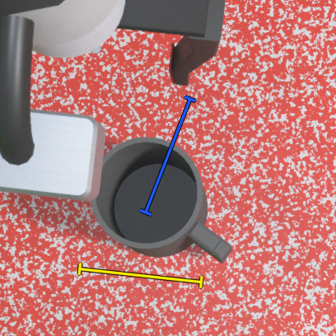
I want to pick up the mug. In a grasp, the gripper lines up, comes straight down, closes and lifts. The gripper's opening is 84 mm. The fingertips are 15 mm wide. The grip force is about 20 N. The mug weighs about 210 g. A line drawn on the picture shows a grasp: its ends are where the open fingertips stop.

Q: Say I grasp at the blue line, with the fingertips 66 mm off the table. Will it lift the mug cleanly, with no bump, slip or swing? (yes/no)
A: yes
